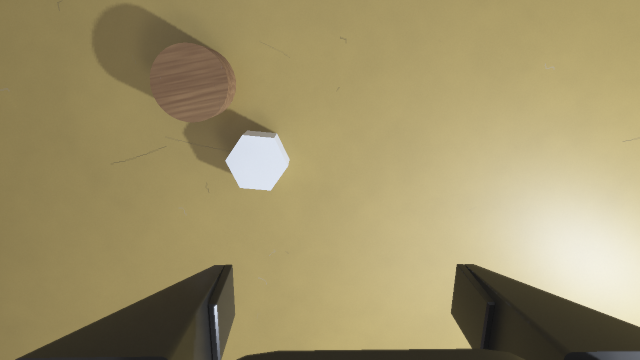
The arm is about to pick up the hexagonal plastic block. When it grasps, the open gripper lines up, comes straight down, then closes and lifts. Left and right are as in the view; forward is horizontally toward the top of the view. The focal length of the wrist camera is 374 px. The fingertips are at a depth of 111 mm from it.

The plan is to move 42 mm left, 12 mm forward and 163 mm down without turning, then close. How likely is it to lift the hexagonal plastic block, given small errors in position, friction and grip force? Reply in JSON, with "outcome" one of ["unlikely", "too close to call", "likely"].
{"outcome": "too close to call"}

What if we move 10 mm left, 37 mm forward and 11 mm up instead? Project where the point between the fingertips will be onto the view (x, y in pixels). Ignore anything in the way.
(309, 176)

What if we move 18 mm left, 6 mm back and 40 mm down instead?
(291, 248)

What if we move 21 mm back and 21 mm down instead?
(338, 309)

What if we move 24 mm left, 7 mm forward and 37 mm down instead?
(274, 221)

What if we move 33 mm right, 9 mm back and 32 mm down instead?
(420, 264)

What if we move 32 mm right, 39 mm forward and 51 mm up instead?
(609, 235)

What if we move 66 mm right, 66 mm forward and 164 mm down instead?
(421, 67)

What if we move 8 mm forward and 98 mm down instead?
(328, 178)
